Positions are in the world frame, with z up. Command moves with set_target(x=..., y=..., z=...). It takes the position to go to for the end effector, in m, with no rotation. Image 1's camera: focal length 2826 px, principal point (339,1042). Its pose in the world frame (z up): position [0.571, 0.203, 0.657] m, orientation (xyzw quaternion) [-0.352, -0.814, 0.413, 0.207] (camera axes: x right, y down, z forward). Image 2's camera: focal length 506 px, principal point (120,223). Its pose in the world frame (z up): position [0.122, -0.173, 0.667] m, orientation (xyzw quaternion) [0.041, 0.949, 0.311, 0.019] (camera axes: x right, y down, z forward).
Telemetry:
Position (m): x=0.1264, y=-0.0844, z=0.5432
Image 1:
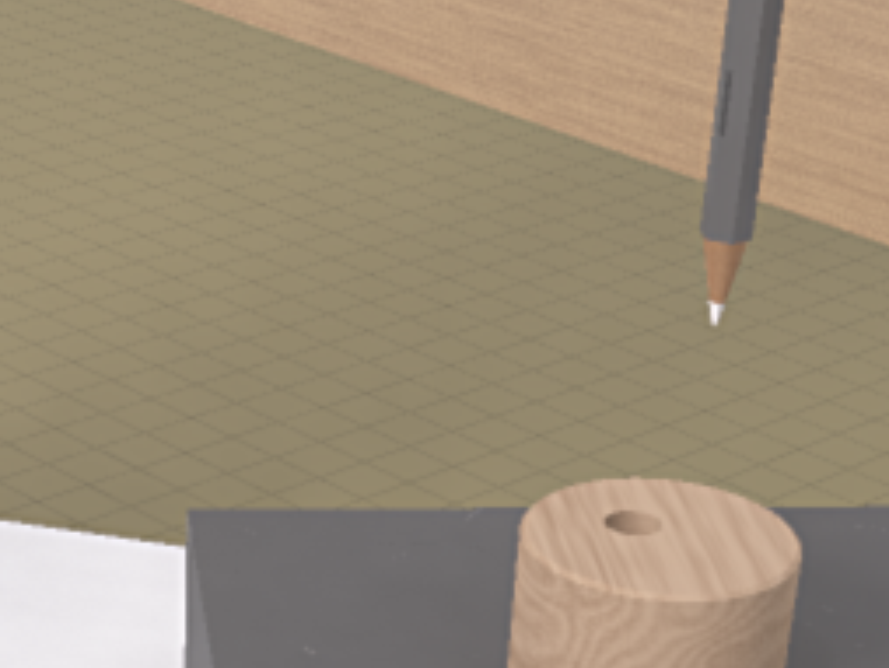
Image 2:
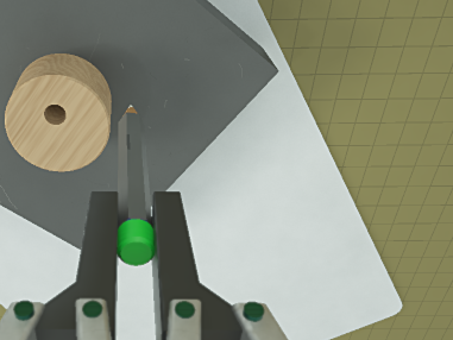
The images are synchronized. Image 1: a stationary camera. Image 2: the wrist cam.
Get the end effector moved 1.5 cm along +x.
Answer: set_target(x=0.1414, y=-0.0844, z=0.5432)
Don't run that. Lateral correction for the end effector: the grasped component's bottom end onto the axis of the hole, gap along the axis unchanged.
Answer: set_target(x=0.1642, y=-0.0721, z=0.5432)
